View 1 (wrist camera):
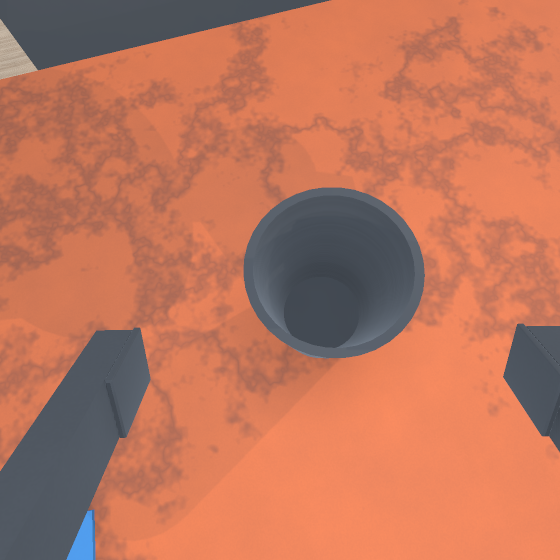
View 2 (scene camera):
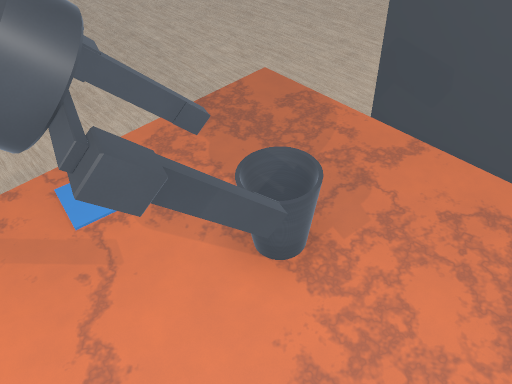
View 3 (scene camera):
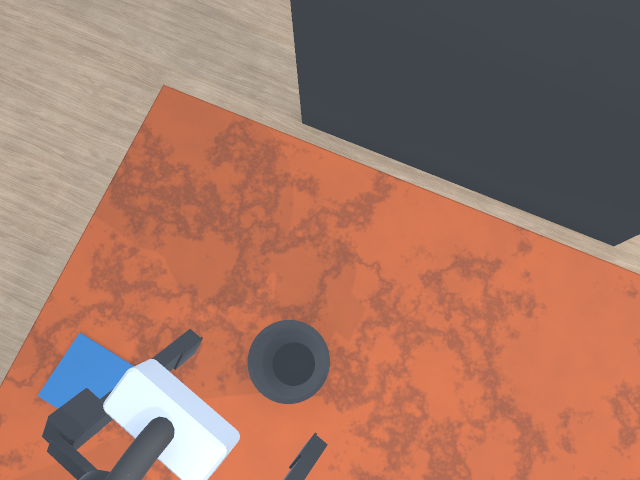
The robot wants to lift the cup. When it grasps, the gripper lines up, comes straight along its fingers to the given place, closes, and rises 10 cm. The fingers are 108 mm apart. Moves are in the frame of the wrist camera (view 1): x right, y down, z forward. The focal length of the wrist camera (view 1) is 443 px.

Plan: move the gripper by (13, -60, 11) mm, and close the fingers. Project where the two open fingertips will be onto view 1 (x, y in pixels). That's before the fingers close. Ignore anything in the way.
(194, 165) and (530, 158)

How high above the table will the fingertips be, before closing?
101 mm

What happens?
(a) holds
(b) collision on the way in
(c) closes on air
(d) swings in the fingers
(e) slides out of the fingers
c
